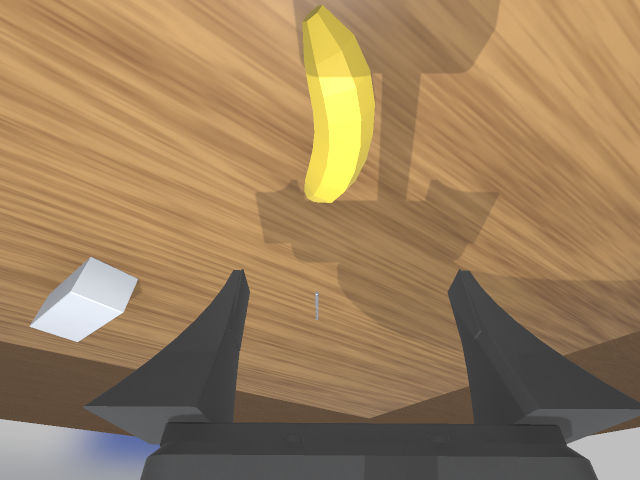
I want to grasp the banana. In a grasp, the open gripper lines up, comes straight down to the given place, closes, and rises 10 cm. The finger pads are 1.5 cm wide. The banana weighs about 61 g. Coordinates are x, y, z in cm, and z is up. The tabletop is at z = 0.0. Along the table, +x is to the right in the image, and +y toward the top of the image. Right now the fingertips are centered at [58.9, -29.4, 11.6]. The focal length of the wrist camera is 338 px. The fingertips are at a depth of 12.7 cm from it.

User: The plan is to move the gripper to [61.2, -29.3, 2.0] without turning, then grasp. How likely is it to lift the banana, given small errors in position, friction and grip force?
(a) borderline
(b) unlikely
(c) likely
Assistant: a

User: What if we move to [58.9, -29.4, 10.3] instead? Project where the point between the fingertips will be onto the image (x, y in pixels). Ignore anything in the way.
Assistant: [347, 253]

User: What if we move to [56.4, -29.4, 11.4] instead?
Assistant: [282, 276]

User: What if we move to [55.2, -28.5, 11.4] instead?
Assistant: [248, 261]

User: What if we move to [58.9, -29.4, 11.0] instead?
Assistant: [348, 267]

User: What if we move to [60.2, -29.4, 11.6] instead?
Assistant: [382, 281]

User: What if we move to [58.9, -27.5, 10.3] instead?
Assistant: [351, 220]

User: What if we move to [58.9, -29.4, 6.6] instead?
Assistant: [344, 192]
